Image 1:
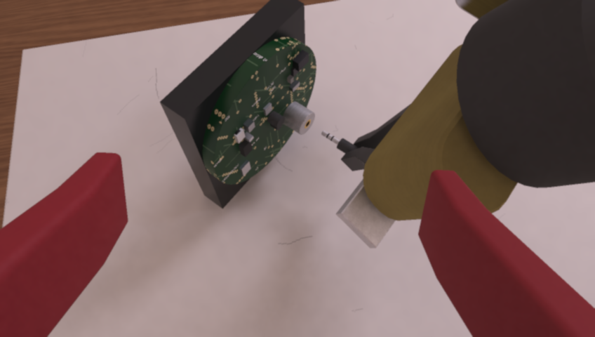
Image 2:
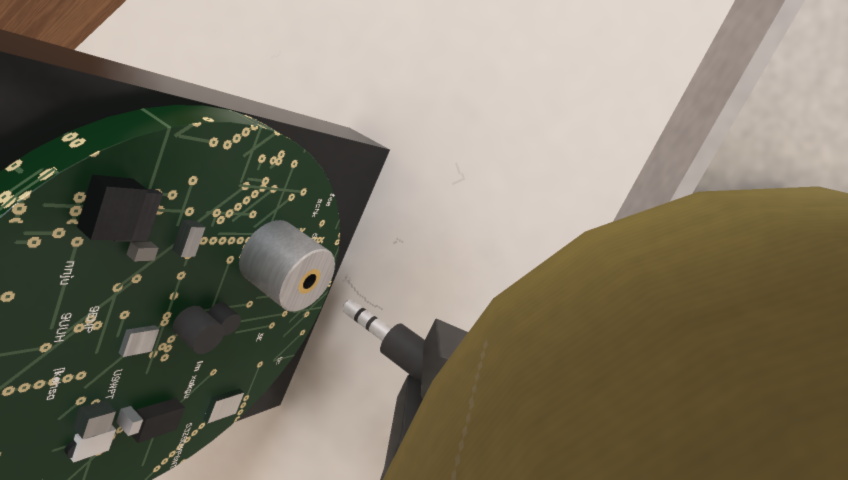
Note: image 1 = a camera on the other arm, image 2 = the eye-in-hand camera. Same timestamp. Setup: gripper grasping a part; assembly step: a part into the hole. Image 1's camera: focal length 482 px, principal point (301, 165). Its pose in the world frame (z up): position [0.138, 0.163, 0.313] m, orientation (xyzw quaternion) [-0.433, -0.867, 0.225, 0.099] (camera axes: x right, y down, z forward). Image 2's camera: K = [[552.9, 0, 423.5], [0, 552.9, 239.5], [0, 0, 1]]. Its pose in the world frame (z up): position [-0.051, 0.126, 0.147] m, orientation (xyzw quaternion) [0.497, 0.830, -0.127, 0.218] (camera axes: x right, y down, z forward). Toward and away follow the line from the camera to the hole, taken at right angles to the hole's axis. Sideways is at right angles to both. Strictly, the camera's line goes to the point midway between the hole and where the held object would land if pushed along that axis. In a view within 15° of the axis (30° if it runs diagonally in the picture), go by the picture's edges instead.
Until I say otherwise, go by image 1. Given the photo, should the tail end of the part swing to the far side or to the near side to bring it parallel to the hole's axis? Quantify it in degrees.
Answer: 0°

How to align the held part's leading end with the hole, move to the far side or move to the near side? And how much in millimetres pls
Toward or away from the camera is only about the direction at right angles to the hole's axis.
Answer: near side, 0.5 mm

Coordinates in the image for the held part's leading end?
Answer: (322, 132)

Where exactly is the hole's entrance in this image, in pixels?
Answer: (307, 123)

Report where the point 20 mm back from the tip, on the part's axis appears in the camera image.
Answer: (347, 147)

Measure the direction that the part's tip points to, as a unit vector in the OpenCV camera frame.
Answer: [-0.80, -0.52, 0.31]

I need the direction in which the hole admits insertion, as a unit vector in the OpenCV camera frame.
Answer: [-0.80, -0.52, 0.31]

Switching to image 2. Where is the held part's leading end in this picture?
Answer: (346, 304)

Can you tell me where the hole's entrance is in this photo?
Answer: (309, 281)

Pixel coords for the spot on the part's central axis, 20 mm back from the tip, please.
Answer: (413, 353)

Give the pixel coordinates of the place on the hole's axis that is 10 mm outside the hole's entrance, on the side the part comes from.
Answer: (339, 303)

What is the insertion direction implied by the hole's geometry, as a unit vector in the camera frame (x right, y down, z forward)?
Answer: [-0.77, -0.47, 0.43]

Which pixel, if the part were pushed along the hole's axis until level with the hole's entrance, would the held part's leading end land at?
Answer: (311, 278)

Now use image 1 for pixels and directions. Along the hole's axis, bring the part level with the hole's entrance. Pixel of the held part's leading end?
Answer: (308, 123)

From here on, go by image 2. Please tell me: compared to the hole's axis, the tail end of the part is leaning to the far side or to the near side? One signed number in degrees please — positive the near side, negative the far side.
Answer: 0
